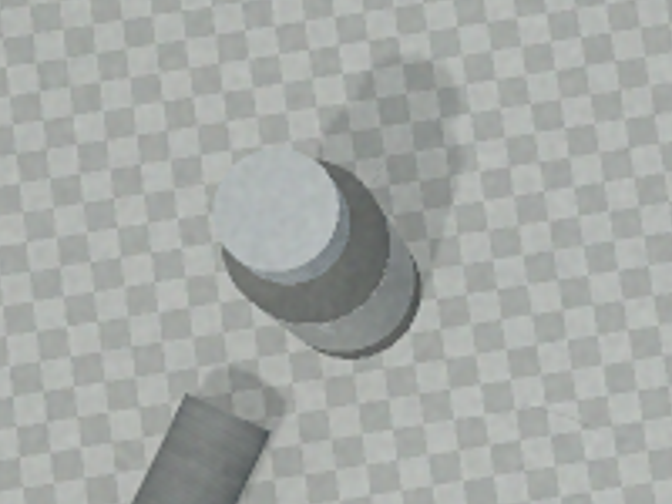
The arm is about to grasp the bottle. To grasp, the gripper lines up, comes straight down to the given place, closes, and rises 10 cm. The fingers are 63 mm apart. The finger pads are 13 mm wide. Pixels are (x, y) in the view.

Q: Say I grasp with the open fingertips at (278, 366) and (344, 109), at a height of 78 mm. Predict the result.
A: It's held firmly, and lifts cleanly.
